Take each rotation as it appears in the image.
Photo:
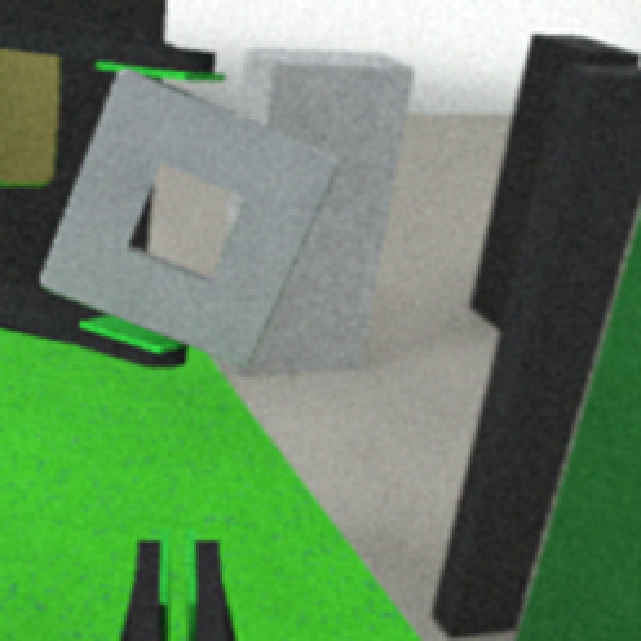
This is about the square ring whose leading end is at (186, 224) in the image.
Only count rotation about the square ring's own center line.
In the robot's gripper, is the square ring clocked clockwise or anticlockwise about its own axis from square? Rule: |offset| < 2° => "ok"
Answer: Clockwise
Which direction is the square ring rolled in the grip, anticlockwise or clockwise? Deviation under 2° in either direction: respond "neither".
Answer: Clockwise
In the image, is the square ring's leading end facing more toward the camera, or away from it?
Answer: Toward
